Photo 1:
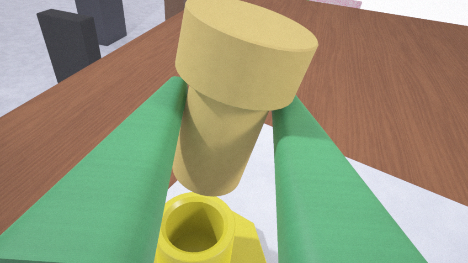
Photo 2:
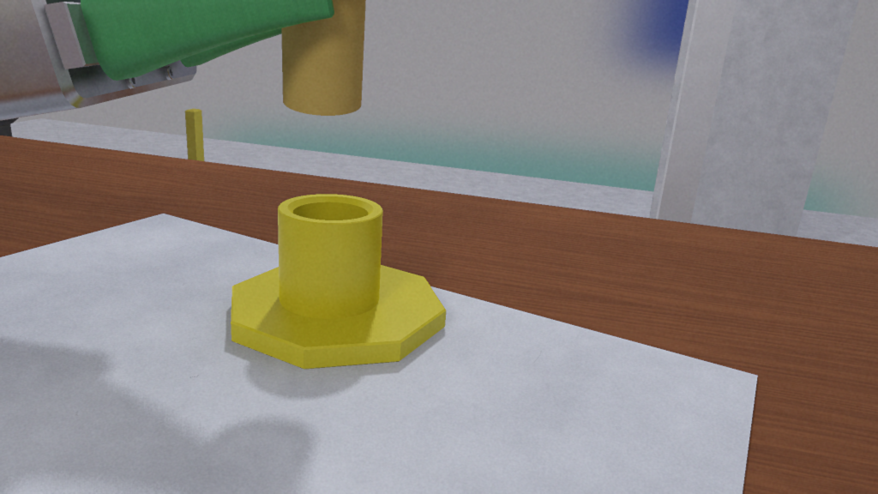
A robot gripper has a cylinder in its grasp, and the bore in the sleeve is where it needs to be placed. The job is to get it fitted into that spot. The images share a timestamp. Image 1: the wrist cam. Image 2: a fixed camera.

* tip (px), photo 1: [207, 169]
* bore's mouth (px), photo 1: [195, 222]
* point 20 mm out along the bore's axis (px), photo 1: [195, 196]
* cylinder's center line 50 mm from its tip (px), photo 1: [242, 56]
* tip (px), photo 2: [322, 102]
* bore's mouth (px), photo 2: [331, 207]
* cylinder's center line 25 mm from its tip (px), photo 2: [323, 32]
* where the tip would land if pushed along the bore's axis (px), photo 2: [321, 210]
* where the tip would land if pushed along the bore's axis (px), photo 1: [204, 228]
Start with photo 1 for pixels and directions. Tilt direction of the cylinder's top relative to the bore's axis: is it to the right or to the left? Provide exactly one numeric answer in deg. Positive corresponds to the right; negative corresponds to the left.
11
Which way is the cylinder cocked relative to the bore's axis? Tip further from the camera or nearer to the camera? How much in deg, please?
nearer, 1°
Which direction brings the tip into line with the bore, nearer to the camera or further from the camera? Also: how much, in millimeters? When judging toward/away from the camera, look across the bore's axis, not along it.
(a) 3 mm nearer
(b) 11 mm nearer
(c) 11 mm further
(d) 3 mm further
d
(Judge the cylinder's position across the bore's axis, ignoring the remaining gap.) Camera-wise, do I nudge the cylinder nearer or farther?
farther
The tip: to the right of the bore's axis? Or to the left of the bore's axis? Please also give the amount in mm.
right, 5 mm
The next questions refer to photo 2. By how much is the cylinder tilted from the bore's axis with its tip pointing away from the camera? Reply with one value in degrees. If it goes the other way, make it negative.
11
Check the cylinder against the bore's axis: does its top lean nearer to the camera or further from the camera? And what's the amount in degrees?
nearer, 11°
